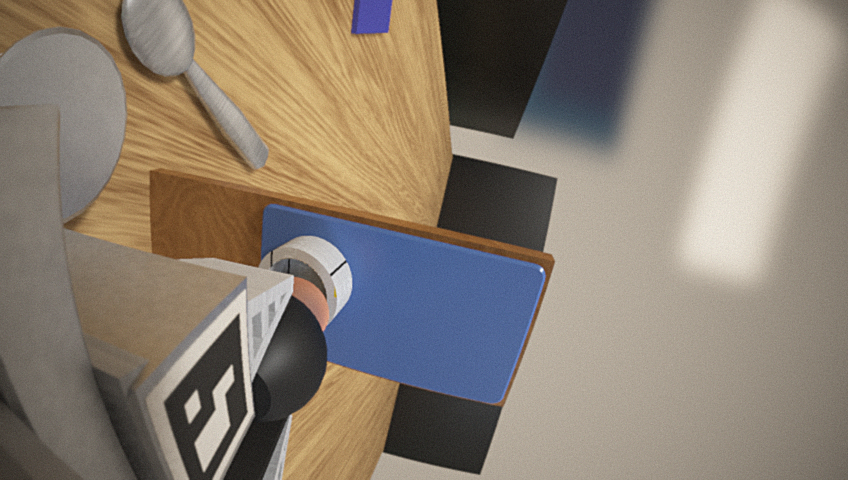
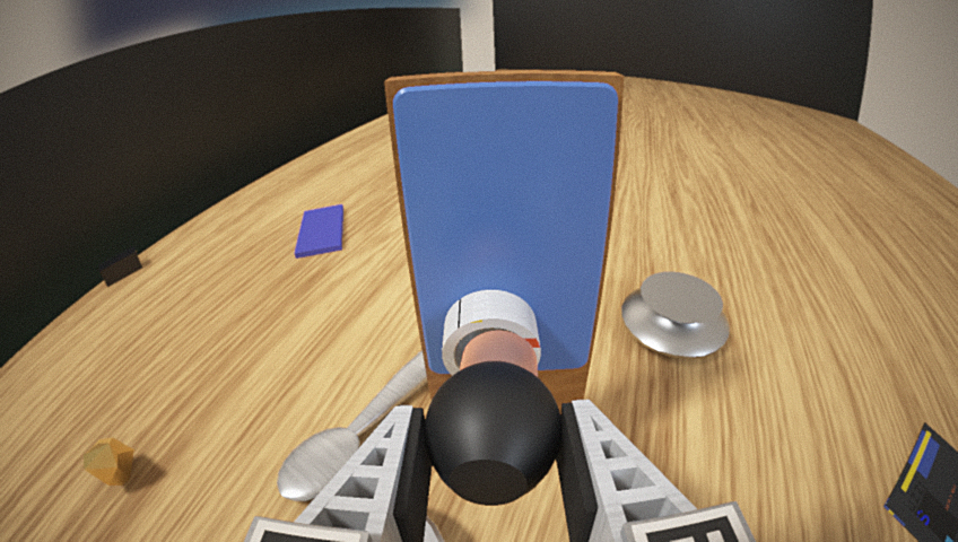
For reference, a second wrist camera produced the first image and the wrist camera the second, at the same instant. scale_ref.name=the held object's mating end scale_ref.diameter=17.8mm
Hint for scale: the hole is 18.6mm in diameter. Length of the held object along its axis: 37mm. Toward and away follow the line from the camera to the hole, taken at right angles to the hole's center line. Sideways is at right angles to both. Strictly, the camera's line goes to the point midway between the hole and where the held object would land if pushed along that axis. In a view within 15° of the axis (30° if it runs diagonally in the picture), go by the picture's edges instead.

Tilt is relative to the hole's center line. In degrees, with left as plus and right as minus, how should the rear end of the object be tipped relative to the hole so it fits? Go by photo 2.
-4.9°
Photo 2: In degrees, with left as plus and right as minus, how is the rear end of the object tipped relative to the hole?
+4.9°
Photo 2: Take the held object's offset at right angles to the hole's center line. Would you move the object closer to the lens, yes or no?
No
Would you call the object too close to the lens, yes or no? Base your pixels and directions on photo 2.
Yes
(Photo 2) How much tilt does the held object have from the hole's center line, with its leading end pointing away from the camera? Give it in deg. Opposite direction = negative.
9.6
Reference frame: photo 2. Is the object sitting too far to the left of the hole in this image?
No
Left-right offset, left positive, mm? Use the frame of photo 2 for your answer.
-2 mm
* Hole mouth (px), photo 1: (294, 292)
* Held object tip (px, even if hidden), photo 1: (296, 308)
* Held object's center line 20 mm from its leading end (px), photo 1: (269, 345)
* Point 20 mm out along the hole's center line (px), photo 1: (254, 326)
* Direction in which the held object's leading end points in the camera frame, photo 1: [-0.01, -0.22, 0.98]
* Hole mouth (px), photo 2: (491, 356)
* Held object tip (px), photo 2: (499, 360)
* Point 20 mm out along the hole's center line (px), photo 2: (493, 419)
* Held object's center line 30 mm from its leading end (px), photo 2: (490, 453)
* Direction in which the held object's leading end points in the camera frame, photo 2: [0.09, -0.40, 0.91]
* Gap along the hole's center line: 5 mm
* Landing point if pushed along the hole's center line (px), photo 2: (499, 347)
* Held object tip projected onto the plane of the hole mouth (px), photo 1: (304, 301)
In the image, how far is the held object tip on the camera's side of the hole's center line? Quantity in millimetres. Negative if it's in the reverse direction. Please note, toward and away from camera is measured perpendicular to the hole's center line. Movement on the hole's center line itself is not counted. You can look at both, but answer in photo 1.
0
